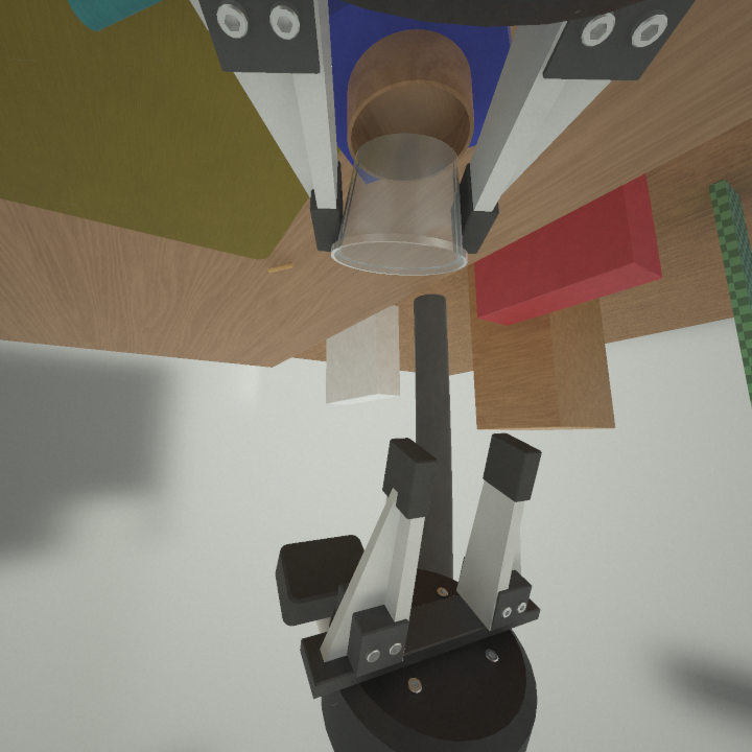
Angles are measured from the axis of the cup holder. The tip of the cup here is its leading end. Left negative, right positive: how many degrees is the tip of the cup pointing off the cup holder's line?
6°
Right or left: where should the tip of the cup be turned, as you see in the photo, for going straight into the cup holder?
left
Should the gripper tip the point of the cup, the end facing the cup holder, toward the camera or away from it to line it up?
Away from it
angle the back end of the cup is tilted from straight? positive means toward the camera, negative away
-14°
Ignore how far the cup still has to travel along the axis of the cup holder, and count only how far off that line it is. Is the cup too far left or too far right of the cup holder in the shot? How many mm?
Left, 1.3 mm
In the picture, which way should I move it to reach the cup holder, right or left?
right
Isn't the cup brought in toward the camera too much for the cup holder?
Yes
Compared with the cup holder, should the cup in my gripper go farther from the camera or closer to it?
It should go farther from the camera.
